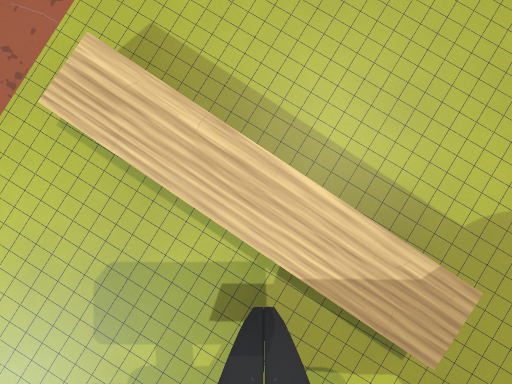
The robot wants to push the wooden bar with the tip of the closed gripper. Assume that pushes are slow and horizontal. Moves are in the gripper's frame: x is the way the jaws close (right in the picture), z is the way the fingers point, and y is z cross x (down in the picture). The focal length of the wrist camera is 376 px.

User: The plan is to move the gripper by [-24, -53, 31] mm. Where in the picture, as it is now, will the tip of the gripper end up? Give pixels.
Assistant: [208, 169]

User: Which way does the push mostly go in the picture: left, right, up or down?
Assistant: up

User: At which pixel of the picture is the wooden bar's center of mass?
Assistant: [255, 196]

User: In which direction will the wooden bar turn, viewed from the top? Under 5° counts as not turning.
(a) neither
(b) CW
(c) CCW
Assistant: b

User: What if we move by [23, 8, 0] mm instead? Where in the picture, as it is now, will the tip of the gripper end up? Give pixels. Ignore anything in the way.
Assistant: [316, 327]
